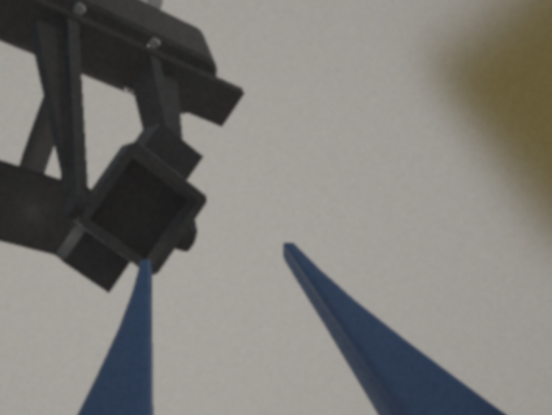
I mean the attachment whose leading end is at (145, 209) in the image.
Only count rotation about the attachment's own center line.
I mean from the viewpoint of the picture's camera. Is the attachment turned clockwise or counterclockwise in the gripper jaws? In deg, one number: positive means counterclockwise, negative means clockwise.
-19

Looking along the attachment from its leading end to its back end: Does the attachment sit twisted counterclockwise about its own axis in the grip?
no

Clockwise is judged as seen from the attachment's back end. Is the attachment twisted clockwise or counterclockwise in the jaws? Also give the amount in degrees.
counterclockwise, 19°
